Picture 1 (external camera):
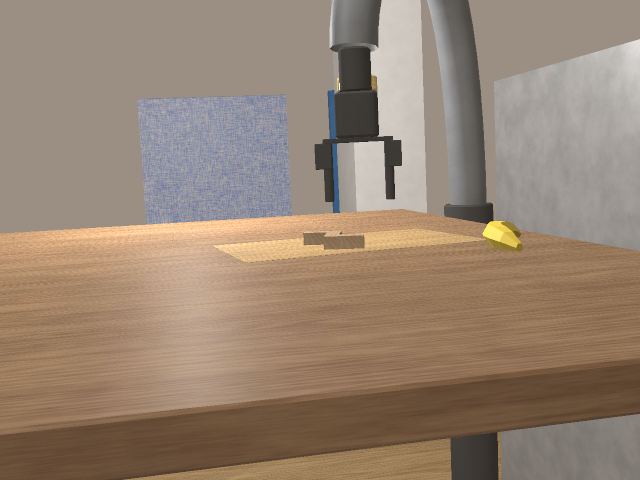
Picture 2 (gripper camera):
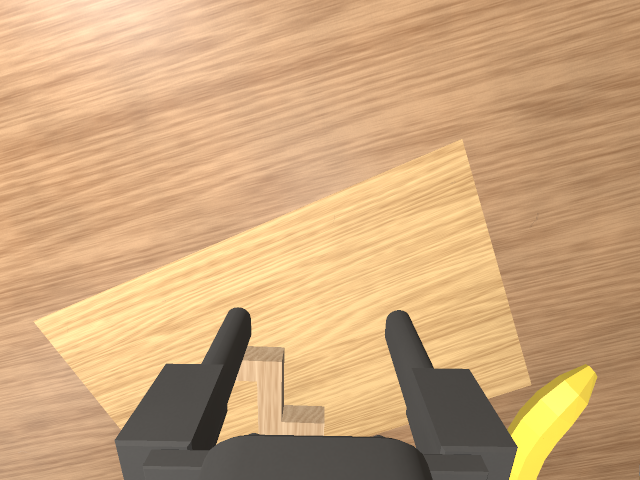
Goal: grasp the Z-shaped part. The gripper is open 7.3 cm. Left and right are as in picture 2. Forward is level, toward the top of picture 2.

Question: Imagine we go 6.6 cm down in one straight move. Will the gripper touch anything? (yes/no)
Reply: yes
